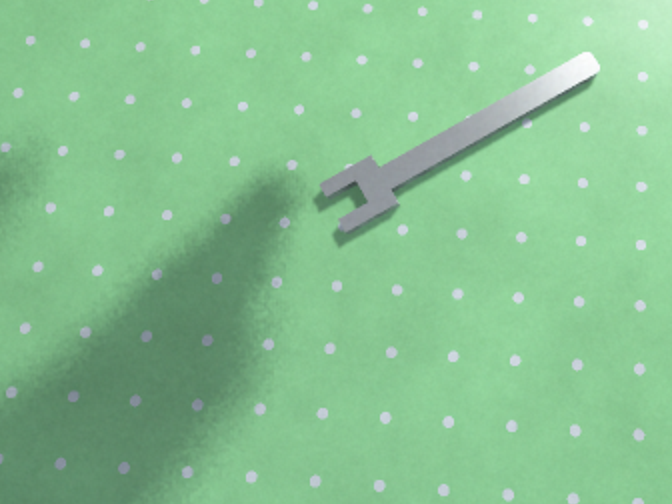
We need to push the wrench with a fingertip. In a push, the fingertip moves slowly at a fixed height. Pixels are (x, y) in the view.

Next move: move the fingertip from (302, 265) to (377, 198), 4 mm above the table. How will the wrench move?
It slides along with almost no turn.
